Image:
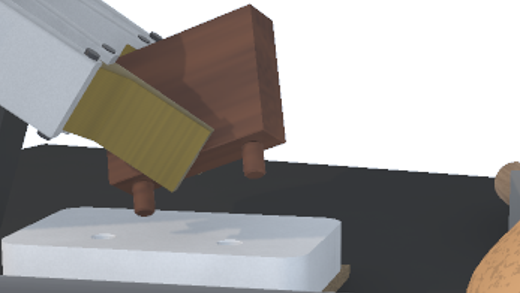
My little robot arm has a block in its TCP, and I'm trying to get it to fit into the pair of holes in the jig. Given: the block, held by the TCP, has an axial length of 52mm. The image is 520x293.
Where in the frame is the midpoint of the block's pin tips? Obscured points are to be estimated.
(199, 194)
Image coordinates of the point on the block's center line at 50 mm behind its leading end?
(186, 47)
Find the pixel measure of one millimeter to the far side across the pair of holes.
0.7
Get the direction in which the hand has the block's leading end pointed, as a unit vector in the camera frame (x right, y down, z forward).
[0.11, 0.94, -0.33]
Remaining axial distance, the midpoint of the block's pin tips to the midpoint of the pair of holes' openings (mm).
14.1 mm
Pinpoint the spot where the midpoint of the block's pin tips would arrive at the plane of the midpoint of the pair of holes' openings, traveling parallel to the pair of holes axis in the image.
(199, 240)
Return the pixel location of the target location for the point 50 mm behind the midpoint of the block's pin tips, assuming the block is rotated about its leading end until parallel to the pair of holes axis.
(196, 25)
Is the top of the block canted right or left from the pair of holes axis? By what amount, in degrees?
Left, 3.3°
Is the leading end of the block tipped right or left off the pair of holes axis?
Right
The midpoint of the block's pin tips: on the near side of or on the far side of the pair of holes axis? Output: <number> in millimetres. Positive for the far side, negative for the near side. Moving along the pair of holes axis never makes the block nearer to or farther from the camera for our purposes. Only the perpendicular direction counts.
-2.5
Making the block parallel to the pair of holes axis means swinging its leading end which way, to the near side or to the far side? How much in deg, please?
Far side, 34.1°
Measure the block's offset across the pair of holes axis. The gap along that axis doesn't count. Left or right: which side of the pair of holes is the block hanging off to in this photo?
right
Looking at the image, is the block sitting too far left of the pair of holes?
No
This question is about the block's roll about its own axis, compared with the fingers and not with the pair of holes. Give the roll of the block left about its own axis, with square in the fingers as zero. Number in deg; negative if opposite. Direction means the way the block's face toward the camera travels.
15.4
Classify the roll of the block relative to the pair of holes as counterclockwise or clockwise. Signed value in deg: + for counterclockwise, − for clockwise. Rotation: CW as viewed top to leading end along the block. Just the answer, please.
-16.1
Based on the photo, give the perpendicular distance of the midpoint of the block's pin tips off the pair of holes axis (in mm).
10.5 mm
